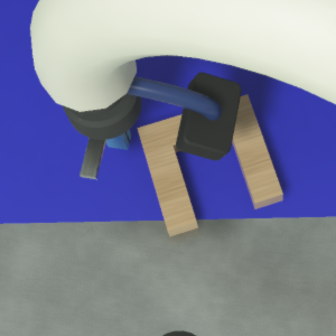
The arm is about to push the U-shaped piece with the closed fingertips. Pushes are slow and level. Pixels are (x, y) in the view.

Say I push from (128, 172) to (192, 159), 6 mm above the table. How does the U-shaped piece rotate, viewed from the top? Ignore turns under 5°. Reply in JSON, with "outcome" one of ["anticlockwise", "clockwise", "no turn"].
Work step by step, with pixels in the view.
In the view, it goes mostly right.
The center of mass is at (207, 156).
The push's line passes through the center of mass.
Pushing right, through the center of mass, slides it with almost no turn.
Answer: {"outcome": "no turn"}
